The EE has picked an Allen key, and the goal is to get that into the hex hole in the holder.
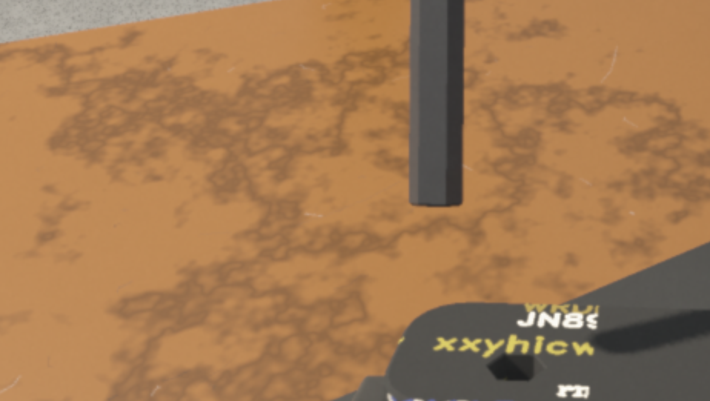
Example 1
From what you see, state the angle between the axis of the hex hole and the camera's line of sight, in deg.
58
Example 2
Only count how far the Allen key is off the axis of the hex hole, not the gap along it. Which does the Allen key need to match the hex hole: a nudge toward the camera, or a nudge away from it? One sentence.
It needs a nudge toward the camera.
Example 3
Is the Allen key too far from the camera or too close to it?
Too far from the camera, by 4.2 mm.
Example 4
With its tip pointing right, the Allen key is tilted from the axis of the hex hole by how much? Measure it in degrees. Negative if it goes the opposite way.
-3
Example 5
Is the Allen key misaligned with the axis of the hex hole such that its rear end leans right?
yes
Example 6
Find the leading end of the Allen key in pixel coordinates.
(435, 206)
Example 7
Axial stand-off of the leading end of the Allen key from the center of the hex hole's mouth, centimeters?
2.17 cm
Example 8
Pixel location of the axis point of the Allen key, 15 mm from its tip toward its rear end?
(436, 87)
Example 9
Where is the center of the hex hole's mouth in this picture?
(516, 366)
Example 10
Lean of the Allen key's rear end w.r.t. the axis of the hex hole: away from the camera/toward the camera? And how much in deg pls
20 degrees away
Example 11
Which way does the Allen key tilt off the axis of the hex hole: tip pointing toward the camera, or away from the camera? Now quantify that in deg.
20 degrees toward
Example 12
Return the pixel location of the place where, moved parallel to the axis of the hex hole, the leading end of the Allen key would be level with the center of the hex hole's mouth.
(444, 354)
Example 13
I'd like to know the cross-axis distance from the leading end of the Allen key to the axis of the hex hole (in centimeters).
1.03
